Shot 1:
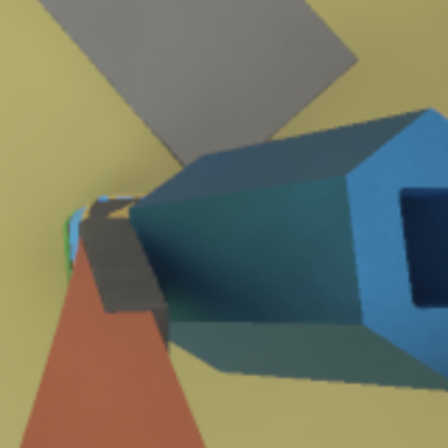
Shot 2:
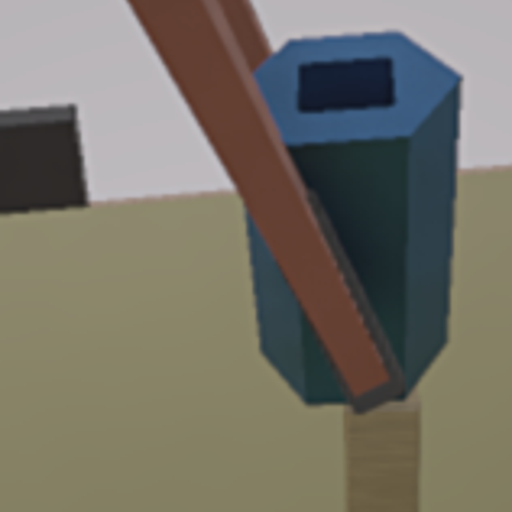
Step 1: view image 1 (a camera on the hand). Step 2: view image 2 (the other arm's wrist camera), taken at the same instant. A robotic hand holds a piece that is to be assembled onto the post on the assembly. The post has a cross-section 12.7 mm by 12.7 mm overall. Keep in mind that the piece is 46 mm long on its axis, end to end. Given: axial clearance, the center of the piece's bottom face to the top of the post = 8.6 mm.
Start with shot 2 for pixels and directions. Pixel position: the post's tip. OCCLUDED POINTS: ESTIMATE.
(381, 396)
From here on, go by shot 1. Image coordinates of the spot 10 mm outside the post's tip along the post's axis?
(210, 228)
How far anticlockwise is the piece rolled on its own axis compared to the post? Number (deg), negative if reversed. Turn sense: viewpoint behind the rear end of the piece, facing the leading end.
-1
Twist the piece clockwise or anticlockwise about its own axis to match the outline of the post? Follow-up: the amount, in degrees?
Anticlockwise, 1°
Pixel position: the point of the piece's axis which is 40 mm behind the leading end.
(412, 248)
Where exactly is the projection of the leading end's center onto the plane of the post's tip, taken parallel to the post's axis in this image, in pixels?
(195, 264)
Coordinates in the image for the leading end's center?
(209, 261)
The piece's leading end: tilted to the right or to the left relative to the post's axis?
Left
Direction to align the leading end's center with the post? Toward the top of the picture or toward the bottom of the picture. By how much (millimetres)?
Up, 5 mm
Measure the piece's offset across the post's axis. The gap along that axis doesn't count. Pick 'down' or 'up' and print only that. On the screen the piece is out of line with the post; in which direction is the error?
down
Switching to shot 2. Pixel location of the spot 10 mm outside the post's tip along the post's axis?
(381, 340)
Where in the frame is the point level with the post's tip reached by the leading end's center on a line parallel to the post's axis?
(354, 397)
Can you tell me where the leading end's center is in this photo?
(353, 349)
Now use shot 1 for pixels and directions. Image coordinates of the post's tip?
(193, 233)
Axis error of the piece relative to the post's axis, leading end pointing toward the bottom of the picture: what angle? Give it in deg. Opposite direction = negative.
0
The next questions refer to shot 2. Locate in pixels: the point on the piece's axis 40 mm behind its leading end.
(347, 124)
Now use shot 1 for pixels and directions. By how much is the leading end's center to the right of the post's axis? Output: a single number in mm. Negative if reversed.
0
